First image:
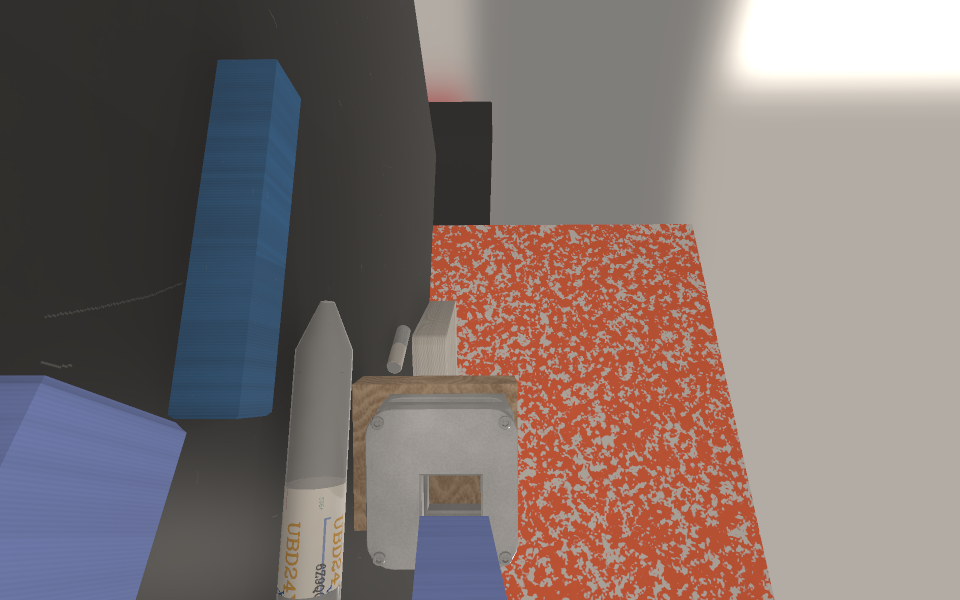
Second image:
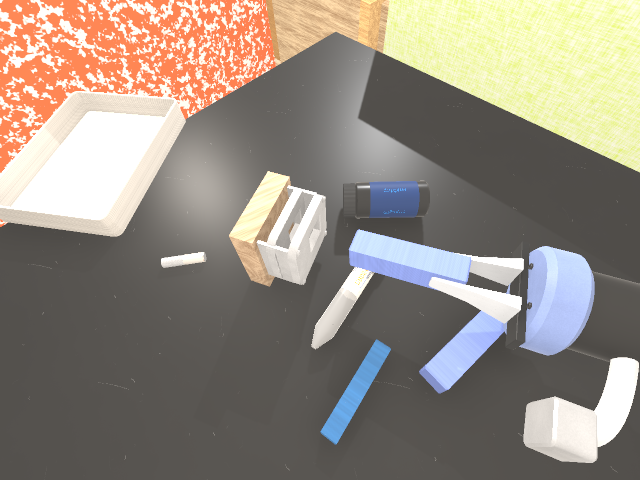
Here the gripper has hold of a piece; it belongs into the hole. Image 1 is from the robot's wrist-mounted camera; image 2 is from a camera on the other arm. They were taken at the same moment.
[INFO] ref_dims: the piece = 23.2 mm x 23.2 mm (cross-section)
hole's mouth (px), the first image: (451, 505)
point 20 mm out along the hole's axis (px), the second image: (336, 239)
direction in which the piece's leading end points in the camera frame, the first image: [-0.09, -0.01, 1.00]

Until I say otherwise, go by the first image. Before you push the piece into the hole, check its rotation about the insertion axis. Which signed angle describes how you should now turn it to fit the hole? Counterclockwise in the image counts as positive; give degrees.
+2.9°

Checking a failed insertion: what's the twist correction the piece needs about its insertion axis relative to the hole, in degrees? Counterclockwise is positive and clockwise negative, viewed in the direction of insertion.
2.9°
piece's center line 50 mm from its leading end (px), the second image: (410, 262)

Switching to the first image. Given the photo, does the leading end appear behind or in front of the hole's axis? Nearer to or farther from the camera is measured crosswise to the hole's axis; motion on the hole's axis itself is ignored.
in front

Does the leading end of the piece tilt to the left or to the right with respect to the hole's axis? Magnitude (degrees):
left, 5.3 degrees
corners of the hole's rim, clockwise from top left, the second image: (319, 214), (320, 230), (311, 251), (309, 237)
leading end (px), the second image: (353, 247)
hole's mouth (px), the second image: (315, 233)

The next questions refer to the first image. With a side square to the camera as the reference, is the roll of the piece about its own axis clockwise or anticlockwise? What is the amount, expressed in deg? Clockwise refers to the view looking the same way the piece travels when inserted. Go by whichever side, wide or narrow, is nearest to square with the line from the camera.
clockwise, 5.6 degrees
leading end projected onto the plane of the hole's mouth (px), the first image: (458, 495)
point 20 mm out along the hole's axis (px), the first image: (447, 532)

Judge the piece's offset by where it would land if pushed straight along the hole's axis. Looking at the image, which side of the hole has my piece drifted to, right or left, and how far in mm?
Right, 2.6 mm

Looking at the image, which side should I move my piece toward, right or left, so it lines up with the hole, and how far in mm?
Left, 2.6 mm
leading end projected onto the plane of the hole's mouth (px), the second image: (313, 235)
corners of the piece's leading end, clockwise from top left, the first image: (423, 517), (484, 517), (481, 578), (420, 579)
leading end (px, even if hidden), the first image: (452, 548)
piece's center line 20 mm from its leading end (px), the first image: (454, 587)

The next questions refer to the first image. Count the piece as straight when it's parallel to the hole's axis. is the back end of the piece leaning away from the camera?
no

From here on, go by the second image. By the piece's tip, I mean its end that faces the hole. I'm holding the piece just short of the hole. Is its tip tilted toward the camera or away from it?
Away from the camera.

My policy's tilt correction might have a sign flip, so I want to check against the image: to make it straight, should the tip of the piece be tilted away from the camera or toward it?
The tip should be tilted toward the camera.

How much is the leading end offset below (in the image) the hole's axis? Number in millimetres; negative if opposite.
2.1

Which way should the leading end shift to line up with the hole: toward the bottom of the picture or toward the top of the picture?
up

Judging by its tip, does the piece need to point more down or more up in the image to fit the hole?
up

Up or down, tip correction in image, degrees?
Up 1.6°
